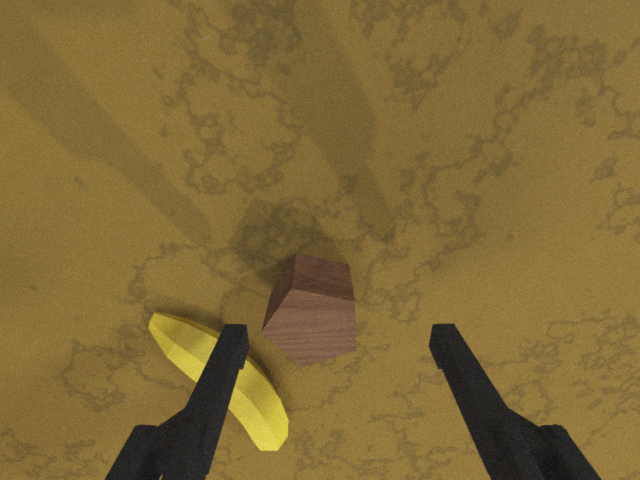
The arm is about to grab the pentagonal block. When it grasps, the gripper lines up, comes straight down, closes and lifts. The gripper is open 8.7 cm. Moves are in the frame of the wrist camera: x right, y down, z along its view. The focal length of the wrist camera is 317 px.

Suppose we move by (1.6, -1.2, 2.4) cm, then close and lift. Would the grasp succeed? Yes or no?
No
